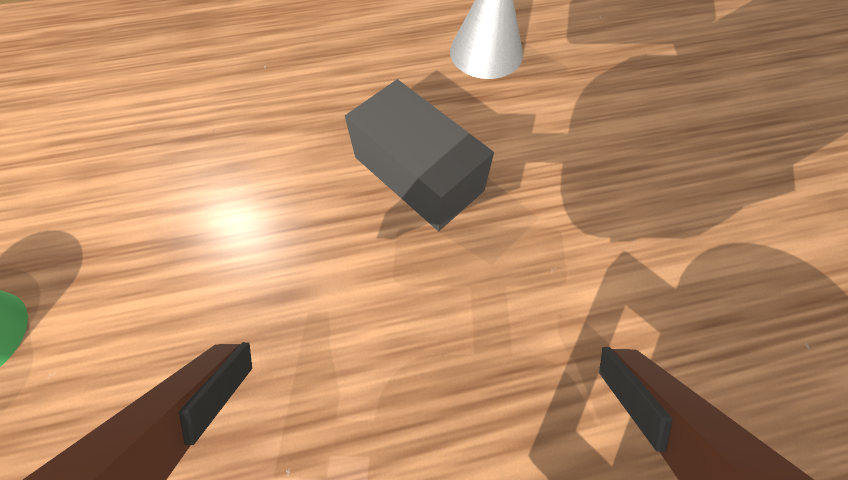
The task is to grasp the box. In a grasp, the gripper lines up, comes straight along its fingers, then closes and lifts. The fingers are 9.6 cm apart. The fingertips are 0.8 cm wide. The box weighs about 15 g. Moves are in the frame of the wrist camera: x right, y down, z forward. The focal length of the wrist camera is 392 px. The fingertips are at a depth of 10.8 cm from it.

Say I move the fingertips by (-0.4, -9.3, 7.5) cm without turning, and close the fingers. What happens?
It slips out of the fingers as they lift.

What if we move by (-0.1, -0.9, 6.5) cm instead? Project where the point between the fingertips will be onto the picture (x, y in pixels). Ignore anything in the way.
(422, 291)

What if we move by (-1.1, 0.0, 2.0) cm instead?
(390, 337)

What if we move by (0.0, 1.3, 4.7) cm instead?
(424, 354)

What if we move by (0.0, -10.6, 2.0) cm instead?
(425, 13)

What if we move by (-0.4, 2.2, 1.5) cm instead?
(412, 411)

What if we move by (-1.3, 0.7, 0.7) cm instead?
(382, 374)

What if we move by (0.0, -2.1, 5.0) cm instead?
(424, 269)
